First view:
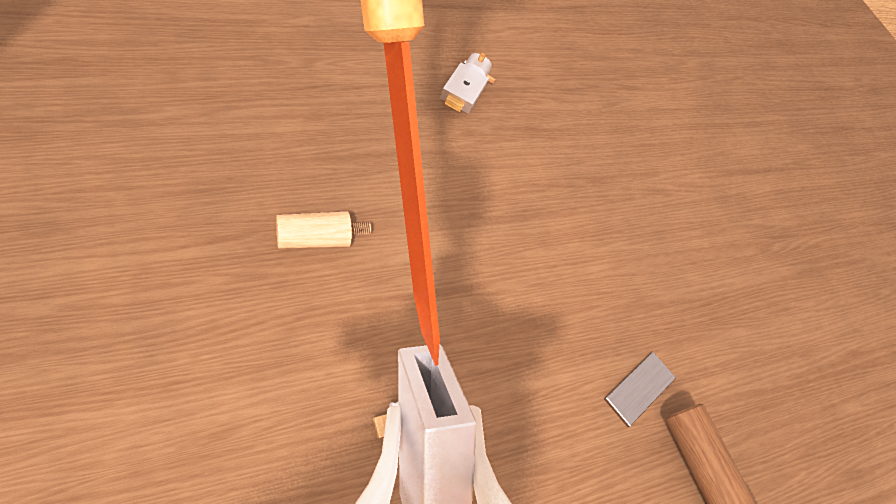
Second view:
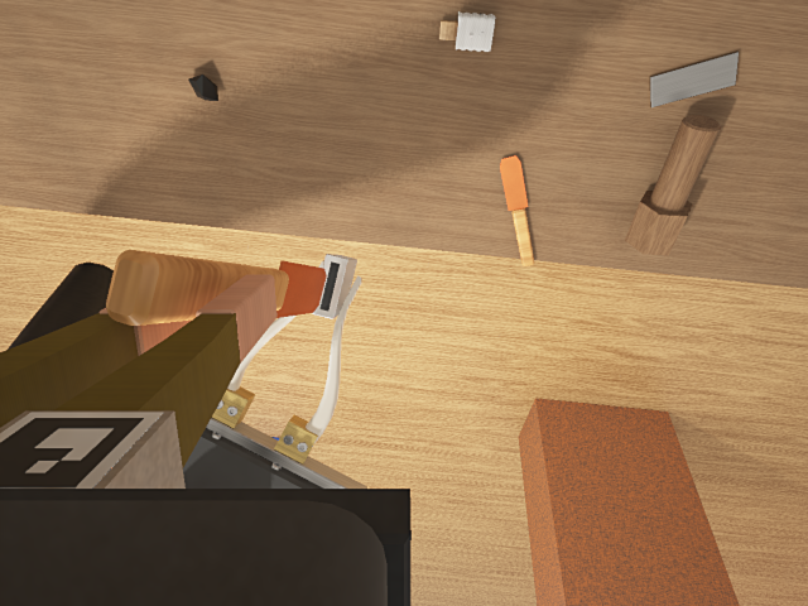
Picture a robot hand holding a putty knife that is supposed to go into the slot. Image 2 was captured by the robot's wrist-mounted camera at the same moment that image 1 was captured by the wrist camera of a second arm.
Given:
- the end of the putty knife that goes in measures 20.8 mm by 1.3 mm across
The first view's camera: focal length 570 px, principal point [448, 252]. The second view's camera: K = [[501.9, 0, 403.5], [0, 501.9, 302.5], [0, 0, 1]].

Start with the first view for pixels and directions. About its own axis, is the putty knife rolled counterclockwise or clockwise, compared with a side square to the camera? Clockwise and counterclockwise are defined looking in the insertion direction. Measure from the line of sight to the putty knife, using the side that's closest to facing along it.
Counterclockwise
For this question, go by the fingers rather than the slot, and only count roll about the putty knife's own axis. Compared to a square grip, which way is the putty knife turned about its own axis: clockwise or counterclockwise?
Clockwise
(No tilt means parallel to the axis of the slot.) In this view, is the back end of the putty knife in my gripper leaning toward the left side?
Yes
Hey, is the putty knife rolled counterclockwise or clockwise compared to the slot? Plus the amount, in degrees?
Clockwise, 0.8°
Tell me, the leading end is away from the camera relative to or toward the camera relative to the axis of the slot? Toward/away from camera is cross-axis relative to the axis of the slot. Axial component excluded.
Toward
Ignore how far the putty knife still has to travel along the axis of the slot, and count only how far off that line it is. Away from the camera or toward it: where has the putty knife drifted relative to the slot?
Toward it
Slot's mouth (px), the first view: [433, 381]
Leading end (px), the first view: [429, 347]
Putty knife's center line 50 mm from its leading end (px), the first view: [402, 110]
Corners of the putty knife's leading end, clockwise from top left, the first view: [421, 332], [424, 331], [438, 365], [435, 366]
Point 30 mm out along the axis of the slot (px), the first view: [436, 259]
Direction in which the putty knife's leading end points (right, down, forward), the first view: [0.08, 0.92, 0.38]
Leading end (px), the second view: [322, 290]
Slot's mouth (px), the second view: [329, 286]
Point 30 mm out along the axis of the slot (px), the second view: [318, 290]
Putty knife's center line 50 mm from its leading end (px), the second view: [286, 290]
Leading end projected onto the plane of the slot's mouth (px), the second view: [325, 289]
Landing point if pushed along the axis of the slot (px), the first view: [428, 387]
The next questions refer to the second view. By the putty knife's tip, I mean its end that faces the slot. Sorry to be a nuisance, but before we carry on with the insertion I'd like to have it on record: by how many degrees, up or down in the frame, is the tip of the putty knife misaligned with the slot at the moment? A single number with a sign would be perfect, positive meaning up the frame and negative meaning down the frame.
-3.5°
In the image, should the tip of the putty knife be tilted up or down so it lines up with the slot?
up
